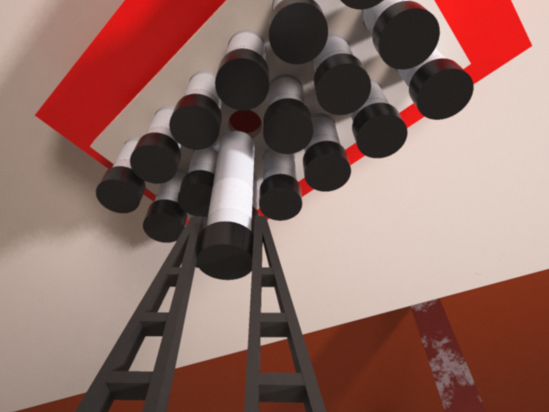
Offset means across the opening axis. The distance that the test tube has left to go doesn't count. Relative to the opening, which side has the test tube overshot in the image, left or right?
Left
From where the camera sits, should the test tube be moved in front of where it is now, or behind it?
in front
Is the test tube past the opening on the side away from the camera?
Yes
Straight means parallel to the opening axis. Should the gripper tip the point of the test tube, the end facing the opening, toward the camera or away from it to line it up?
Away from it
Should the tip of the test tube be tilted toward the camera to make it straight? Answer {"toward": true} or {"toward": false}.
{"toward": false}
